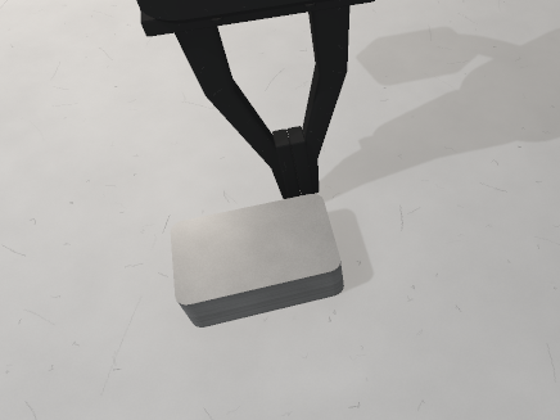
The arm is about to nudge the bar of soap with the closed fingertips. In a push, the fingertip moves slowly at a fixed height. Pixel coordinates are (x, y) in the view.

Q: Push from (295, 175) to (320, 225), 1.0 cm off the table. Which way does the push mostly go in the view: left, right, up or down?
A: down

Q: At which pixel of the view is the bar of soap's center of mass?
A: (258, 258)

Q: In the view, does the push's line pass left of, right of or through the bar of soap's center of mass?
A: Right of it

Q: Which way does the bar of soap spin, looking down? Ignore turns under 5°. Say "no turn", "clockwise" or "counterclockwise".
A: clockwise
